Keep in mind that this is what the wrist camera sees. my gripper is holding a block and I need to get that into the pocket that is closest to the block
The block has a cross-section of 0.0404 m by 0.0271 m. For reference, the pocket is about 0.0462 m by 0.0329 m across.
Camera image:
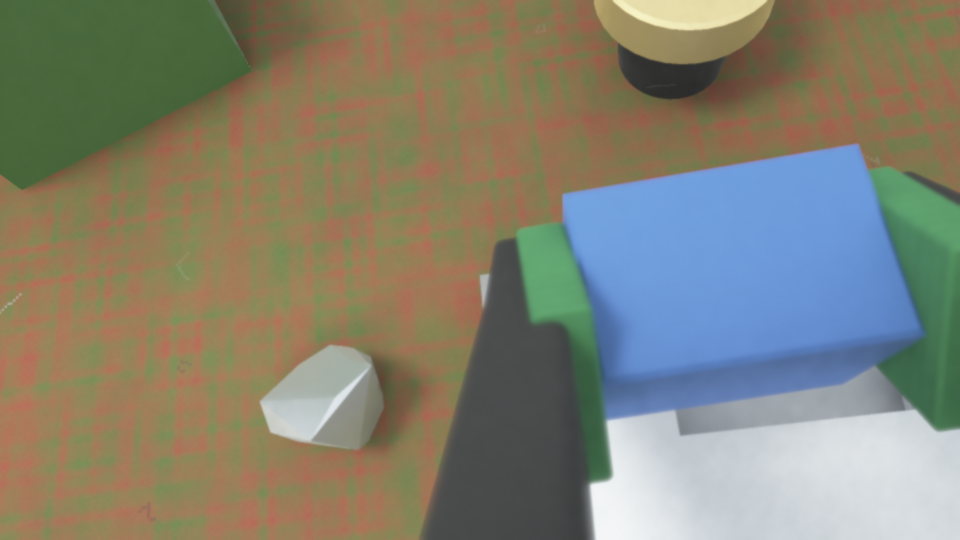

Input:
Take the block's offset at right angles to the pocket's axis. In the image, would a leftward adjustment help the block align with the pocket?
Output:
No
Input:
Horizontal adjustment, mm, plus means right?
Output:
20.9 mm
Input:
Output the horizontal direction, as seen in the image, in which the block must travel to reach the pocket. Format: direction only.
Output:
right
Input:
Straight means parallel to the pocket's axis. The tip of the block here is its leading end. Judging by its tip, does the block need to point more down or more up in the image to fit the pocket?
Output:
down
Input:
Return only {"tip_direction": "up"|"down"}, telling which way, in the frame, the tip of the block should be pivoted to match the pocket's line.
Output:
{"tip_direction": "down"}
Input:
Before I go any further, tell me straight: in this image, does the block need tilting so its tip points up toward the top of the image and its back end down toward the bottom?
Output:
No
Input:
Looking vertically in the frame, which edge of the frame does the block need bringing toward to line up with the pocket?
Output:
The top edge
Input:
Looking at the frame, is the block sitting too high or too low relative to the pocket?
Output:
Too low
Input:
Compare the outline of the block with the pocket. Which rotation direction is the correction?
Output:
Clockwise
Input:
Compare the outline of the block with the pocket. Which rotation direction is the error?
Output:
Counterclockwise
